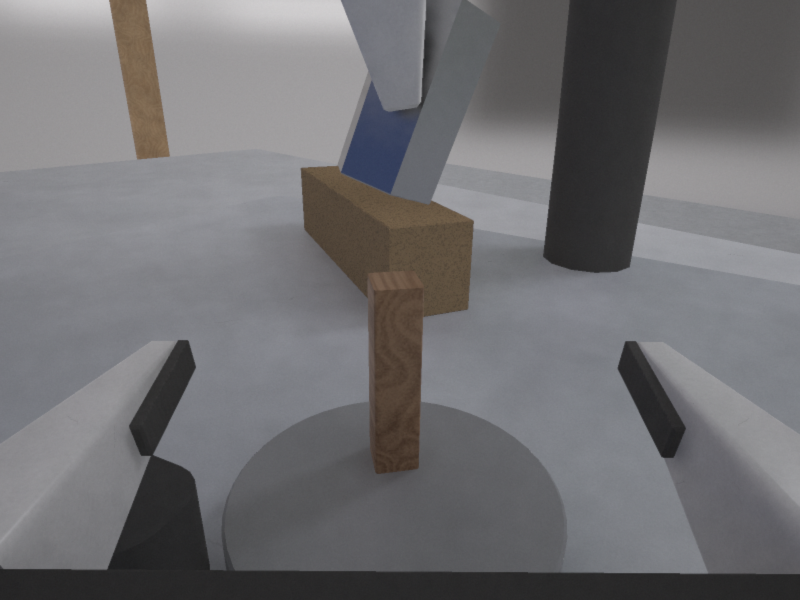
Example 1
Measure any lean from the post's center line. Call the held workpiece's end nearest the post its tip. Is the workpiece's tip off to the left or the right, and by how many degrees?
The left, 20°
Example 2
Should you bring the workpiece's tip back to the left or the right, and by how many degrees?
The right, 20°
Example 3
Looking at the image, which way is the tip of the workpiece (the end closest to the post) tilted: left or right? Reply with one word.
left
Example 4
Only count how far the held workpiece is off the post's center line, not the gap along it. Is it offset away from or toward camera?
Away
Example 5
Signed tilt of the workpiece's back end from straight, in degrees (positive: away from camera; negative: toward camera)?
+3°
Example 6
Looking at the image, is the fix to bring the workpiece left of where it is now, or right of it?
The fix is to bring it right.
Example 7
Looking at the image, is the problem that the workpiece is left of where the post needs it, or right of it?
It's left of it.
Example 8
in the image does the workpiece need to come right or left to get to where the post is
right
